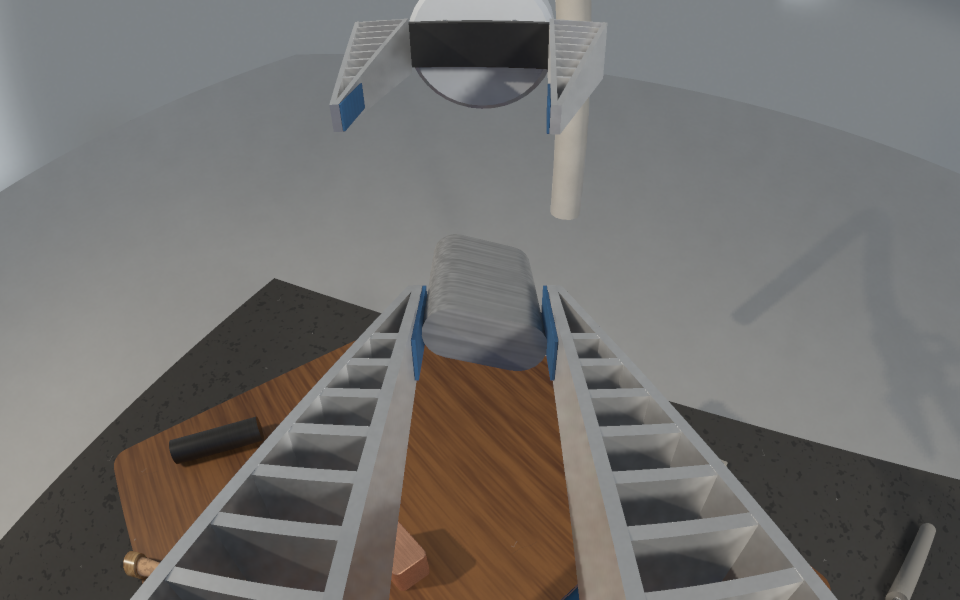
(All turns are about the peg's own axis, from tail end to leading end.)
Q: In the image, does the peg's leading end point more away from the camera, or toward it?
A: away

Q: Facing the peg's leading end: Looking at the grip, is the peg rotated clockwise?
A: no
